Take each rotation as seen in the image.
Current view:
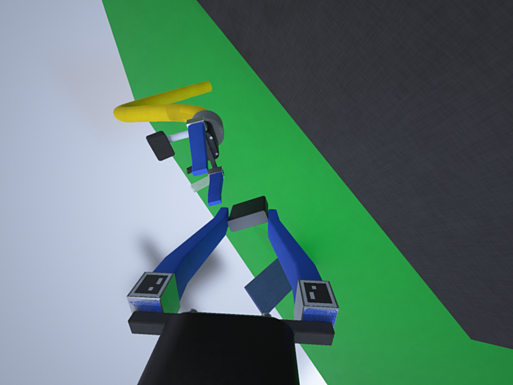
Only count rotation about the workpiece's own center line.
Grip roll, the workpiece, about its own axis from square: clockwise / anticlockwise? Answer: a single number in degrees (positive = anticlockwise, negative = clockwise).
21.2
